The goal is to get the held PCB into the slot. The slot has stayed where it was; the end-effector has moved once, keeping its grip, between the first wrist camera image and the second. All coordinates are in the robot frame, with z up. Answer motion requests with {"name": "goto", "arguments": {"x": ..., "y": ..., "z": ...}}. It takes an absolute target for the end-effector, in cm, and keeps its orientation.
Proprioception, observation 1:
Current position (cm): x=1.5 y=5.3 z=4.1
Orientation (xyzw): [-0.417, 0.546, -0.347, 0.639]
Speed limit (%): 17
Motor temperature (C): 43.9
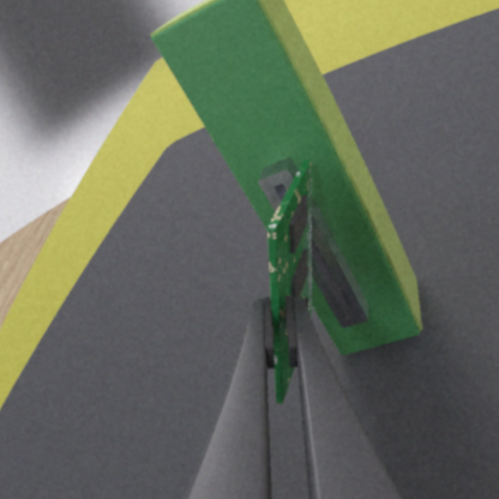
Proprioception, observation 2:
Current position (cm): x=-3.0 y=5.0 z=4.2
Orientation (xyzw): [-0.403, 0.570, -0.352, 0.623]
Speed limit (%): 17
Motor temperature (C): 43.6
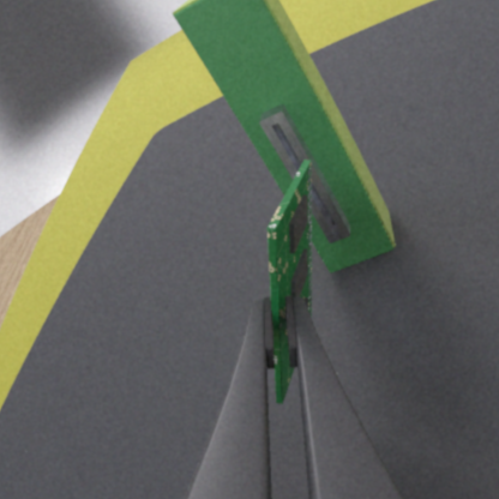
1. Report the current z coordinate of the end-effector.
4.2
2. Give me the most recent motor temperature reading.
43.6 C
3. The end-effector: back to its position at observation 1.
{"name": "goto", "arguments": {"x": 1.5, "y": 5.3, "z": 4.1}}
